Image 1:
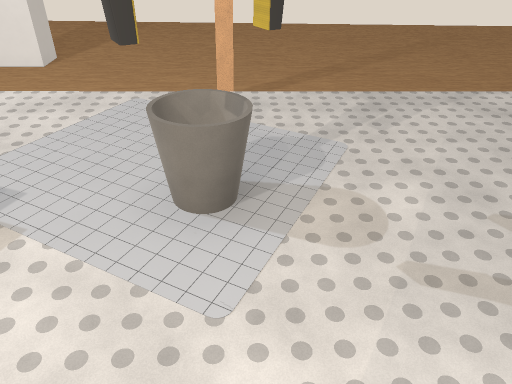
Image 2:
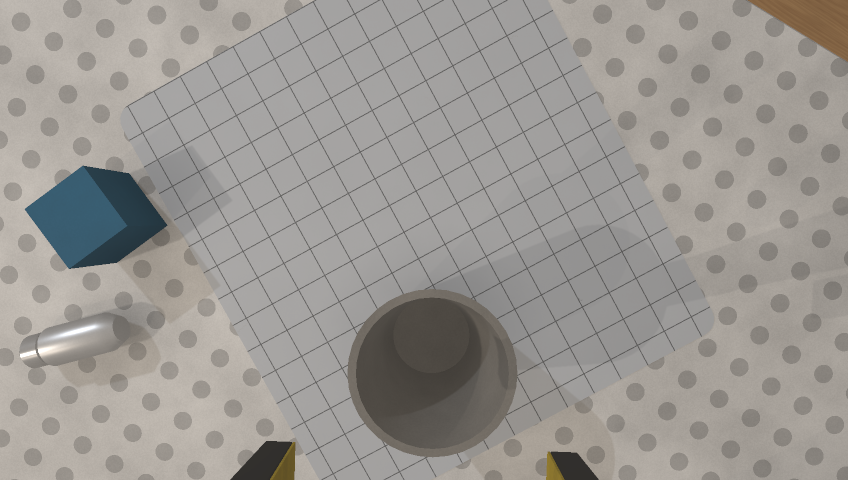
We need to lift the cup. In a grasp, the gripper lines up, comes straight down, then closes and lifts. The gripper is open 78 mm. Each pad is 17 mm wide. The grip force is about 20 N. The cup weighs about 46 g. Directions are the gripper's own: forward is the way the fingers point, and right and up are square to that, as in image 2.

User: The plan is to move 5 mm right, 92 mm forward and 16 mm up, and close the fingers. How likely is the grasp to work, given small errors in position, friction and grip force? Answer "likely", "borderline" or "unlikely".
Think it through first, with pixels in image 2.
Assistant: Open fingertips: (357, 342) and (513, 348)
Their height above the table: 26 mm
Way in: clear.
The fingers overlap it by 44 mm from their tips.
Width at the pads: 64 mm
Once gripped, the pads press on it about 10° from head-on.
Weight: about 46 g
Center of mass: (431, 349), 1 mm horizontally from the middle of where it's gripped
The pads can hold that.
Answer: likely
